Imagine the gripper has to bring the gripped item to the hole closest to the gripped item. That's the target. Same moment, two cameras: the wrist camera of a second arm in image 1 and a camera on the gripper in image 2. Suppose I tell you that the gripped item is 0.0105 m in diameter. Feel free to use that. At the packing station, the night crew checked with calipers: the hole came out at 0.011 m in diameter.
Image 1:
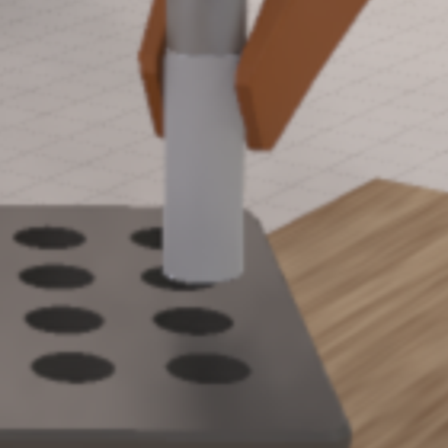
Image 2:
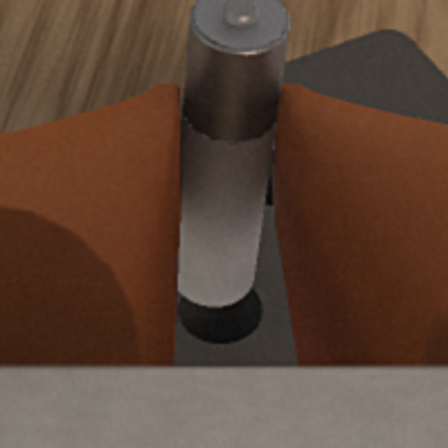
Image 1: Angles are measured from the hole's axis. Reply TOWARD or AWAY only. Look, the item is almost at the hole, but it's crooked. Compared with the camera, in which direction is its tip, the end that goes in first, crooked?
TOWARD

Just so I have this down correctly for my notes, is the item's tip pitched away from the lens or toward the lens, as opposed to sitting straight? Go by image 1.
Toward

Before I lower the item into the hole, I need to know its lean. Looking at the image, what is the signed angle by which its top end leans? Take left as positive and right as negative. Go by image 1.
2°

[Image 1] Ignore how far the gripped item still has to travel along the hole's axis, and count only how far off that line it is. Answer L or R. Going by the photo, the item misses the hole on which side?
R

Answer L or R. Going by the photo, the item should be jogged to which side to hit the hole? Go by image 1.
L

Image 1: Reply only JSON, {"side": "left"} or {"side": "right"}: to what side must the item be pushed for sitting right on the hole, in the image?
{"side": "left"}
